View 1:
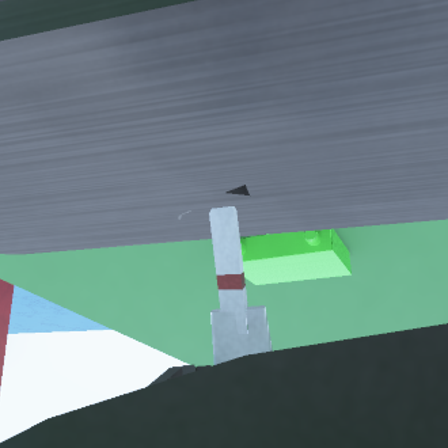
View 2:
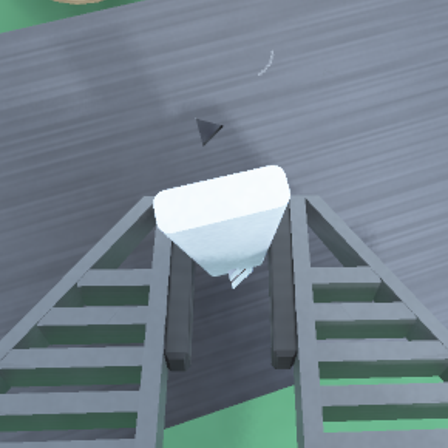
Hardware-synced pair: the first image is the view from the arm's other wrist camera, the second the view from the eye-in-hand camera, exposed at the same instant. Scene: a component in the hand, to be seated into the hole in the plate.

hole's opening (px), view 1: [239, 191]
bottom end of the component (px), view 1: [225, 207]
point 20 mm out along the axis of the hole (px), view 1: [243, 301]
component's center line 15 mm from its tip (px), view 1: [238, 318]
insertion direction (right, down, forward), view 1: [0.02, -0.92, 0.39]
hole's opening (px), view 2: [207, 130]
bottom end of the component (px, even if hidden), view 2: [237, 274]
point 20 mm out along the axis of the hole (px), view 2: [215, 135]
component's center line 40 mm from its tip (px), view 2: [227, 223]
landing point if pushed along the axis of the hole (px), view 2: [230, 256]
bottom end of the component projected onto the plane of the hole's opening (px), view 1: [223, 128]
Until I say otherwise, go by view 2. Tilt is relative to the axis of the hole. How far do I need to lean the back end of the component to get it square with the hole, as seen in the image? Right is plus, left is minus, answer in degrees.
7°
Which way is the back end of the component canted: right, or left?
It's canted left.
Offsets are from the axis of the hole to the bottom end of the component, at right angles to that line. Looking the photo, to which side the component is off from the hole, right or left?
Right
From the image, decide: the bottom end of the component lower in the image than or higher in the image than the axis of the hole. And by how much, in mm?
lower, 21.7 mm
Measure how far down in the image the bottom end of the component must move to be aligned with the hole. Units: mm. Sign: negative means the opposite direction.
-21.7
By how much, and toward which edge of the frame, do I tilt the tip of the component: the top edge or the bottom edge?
22° toward the top edge
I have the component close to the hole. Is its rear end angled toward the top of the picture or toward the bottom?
Top
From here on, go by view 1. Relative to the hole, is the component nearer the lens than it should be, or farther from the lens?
Nearer
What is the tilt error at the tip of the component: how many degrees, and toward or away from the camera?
22° toward the camera
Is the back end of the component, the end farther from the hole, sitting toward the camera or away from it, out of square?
Away from it
